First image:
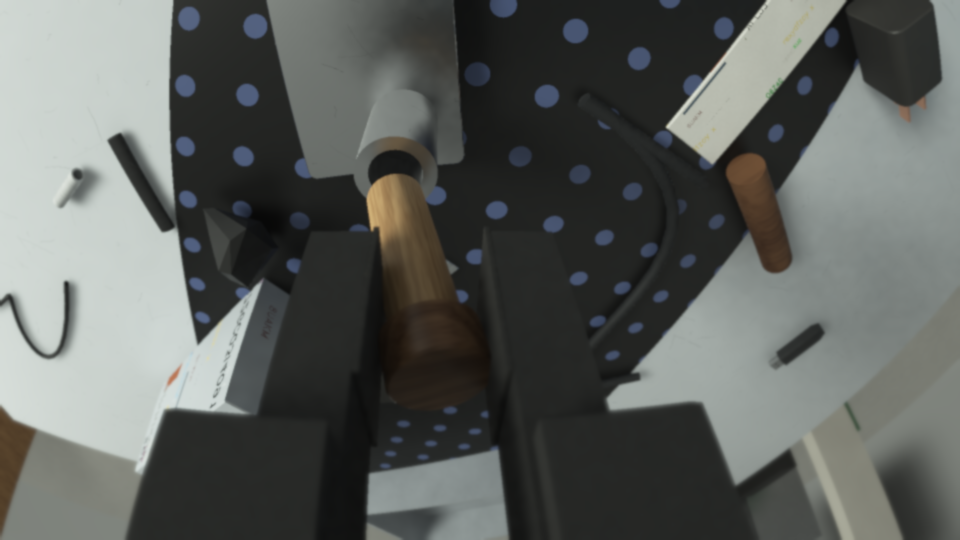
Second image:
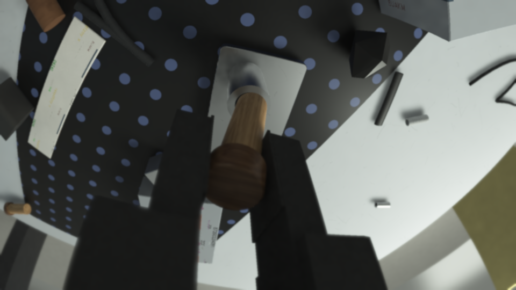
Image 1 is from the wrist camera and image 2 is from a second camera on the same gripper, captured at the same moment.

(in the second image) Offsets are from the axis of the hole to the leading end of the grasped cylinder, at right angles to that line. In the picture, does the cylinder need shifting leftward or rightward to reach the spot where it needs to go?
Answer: It needs shifting leftward.
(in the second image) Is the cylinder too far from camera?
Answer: No
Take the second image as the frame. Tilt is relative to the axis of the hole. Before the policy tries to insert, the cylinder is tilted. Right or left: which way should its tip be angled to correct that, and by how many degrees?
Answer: Left, 10 degrees
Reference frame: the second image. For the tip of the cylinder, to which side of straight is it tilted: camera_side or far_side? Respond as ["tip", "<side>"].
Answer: ["tip", "far_side"]
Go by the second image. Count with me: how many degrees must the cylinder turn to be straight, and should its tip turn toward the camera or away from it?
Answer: 5 degrees, toward the camera.
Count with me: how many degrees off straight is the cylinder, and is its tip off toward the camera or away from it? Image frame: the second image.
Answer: 5 degrees, away from the camera.
